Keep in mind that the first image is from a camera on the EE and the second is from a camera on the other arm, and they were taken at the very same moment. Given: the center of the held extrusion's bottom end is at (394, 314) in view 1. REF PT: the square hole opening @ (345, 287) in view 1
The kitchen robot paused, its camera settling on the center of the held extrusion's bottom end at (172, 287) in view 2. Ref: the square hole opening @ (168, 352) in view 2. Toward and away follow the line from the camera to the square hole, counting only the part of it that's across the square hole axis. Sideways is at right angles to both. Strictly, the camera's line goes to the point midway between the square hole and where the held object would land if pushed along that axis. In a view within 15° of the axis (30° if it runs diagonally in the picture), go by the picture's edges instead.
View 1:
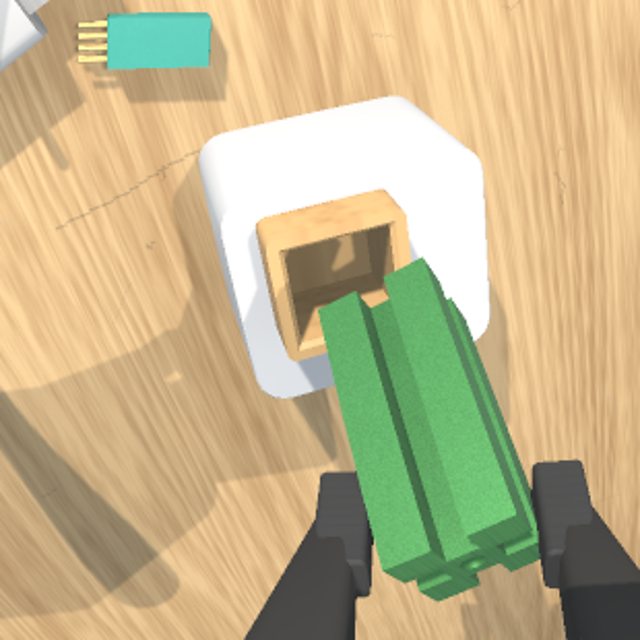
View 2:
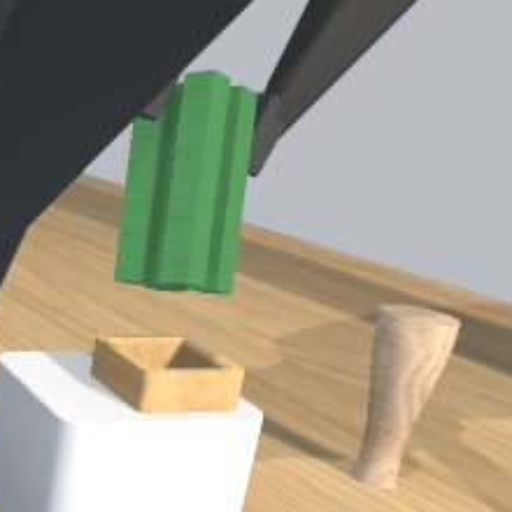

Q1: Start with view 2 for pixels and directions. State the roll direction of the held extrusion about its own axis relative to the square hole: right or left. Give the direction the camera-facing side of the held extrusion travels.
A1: Right
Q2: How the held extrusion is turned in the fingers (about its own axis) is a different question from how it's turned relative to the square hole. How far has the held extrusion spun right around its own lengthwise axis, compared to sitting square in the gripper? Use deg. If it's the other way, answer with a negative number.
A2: 21
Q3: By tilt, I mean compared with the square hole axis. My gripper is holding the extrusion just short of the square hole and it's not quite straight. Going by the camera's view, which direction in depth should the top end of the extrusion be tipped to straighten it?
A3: Toward the camera
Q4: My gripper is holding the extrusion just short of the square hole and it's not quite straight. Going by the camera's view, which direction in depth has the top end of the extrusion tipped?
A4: Away from the camera
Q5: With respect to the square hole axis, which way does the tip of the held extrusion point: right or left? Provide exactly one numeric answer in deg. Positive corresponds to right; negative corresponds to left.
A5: 3
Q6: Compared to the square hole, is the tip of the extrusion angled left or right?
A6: Right.
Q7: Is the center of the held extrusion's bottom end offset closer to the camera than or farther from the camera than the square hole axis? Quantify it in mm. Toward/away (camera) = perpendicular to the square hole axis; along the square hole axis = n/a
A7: Closer, 4.8 mm
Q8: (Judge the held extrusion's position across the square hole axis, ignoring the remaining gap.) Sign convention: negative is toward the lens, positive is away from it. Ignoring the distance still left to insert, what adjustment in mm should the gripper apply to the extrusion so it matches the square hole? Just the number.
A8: 4.8
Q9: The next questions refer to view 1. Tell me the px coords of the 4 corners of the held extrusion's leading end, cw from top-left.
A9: (317, 310), (422, 256), (465, 318), (369, 365)
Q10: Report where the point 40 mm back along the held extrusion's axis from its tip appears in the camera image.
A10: (458, 515)
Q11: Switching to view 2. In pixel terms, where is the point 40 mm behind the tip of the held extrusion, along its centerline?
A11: (193, 120)
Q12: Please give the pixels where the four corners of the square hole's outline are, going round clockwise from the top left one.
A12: (110, 339), (182, 339), (228, 366), (152, 367)
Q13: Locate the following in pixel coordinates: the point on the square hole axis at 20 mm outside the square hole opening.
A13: (183, 274)
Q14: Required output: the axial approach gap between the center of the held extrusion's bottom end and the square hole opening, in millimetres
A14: 17.6 mm
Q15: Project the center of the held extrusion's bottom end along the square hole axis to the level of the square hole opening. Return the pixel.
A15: (159, 356)
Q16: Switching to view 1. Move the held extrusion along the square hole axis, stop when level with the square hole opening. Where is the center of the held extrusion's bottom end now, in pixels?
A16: (364, 268)
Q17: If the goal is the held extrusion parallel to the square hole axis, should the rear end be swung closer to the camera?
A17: Yes
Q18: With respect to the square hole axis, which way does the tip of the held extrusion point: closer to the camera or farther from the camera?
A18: Closer
